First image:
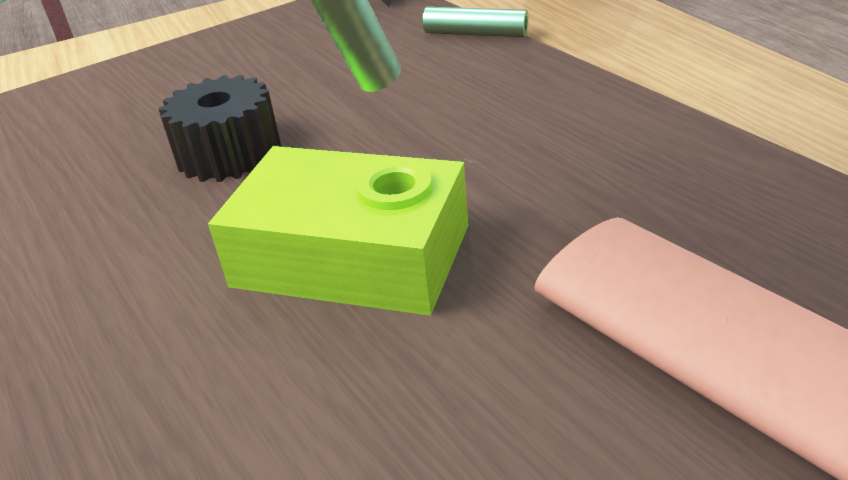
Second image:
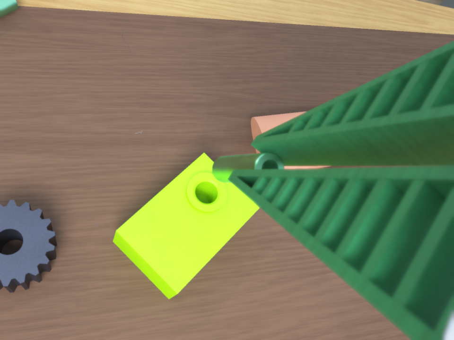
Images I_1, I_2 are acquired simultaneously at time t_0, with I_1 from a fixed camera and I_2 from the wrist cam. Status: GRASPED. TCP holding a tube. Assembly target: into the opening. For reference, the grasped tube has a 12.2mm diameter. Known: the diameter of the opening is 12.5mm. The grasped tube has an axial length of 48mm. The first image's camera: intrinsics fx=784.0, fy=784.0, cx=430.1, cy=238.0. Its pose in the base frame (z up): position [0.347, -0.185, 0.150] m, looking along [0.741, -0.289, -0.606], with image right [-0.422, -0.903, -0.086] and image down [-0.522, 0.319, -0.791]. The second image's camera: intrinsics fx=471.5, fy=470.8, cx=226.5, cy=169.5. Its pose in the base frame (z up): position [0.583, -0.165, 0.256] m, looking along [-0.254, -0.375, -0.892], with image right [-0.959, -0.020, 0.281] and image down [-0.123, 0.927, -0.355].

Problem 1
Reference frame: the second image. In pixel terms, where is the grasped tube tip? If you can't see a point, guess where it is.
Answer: (224, 169)
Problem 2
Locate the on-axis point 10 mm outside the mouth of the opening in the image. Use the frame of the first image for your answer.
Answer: (389, 150)
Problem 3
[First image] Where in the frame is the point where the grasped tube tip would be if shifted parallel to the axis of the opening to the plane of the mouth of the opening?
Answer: (394, 180)
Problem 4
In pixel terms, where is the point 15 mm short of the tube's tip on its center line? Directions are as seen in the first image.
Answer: (355, 31)
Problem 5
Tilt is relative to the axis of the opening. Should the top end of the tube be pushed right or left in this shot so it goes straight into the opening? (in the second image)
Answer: Left.
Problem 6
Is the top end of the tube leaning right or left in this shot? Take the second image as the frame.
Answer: Right.
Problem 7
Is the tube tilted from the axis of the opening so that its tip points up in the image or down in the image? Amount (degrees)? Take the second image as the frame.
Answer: 20° up
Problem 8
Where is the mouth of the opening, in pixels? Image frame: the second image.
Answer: (207, 191)
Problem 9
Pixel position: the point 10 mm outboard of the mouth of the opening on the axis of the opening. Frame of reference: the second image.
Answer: (211, 185)
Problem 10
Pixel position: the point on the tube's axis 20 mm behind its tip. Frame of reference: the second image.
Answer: (240, 169)
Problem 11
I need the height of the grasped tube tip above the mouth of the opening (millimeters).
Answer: 33.4
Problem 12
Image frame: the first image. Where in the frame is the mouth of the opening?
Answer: (393, 180)
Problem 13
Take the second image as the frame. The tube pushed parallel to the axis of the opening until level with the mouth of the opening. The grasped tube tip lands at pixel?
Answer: (206, 191)
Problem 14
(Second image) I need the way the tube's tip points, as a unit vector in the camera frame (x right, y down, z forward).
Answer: [-0.35, 0.00, 0.94]
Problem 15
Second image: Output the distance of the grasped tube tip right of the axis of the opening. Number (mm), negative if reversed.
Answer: -0.1
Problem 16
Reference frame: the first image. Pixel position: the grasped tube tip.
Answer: (379, 74)
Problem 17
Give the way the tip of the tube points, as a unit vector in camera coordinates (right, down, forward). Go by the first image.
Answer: [0.35, 0.58, 0.74]
